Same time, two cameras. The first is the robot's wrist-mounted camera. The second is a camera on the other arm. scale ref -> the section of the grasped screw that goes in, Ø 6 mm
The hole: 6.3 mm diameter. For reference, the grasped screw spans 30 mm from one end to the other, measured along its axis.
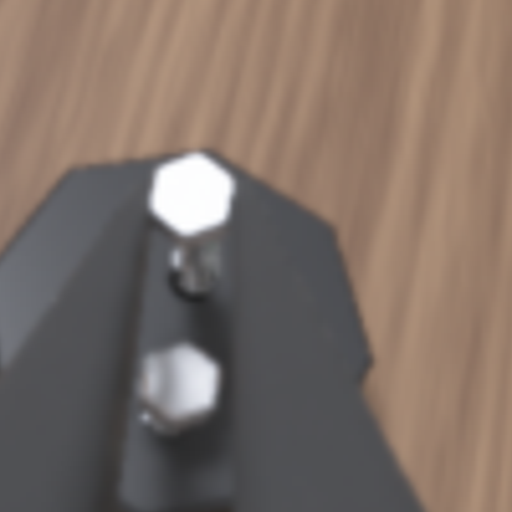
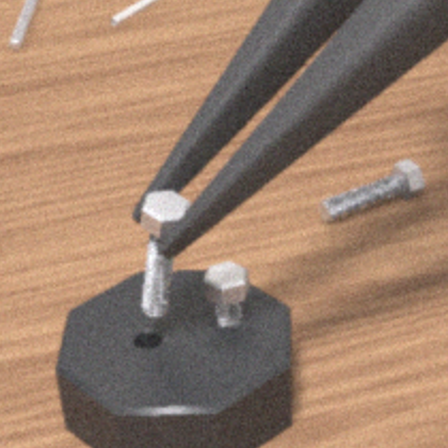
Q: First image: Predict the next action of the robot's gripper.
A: Tilt the grasped screw's back end 7 deg right and 9 deg to the far side, pivoting on its leading end. Move the grasped screw 2 mm to the far side. Then push it straight in.
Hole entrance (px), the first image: (192, 279)
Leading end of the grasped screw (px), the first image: (198, 272)
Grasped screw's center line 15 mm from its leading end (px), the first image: (195, 235)
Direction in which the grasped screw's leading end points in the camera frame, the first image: [-0.01, 0.44, 0.90]
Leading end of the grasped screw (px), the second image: (154, 308)
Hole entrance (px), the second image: (148, 339)
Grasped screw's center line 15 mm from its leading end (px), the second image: (160, 257)
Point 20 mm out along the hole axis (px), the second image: (139, 268)
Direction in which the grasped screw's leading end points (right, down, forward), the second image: [-0.12, 0.66, 0.74]
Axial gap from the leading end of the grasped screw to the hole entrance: 8 mm
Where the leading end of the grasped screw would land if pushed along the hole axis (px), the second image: (158, 336)
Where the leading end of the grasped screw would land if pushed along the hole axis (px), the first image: (189, 295)
